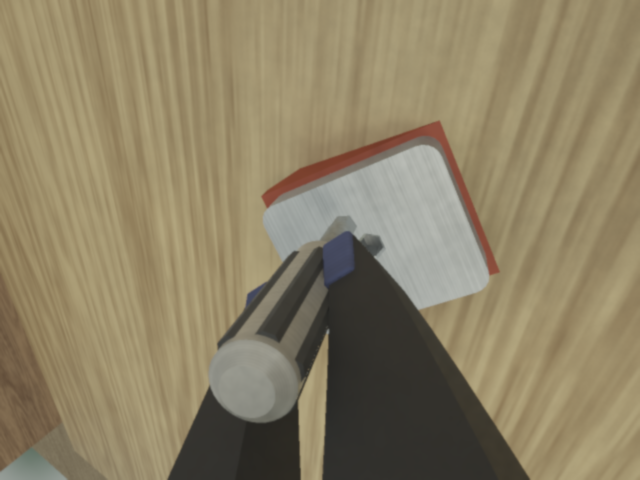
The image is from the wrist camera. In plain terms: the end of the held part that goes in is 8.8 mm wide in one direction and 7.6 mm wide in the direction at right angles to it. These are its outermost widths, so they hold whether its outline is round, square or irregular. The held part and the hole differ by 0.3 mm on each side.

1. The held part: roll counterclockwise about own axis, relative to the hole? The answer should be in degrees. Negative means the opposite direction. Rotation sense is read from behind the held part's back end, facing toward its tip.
11
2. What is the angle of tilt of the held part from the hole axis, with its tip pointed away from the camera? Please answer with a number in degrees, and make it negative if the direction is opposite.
6
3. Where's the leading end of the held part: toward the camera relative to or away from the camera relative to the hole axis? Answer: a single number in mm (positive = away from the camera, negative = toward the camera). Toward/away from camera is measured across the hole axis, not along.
-11.9
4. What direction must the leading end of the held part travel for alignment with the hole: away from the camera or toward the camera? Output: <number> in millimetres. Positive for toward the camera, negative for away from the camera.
-11.9
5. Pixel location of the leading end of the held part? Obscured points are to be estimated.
(344, 226)
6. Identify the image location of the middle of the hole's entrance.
(370, 246)
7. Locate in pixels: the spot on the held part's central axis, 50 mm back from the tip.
(313, 278)
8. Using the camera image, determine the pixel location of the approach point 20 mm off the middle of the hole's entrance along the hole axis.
(363, 269)
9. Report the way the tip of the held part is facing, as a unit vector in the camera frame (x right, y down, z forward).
[0.20, -0.29, 0.94]
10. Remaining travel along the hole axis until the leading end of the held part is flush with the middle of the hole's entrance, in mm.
18.6 mm
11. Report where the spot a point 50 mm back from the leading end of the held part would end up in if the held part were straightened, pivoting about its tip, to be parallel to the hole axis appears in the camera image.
(310, 296)
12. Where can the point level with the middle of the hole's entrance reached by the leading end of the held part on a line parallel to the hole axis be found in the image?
(353, 208)
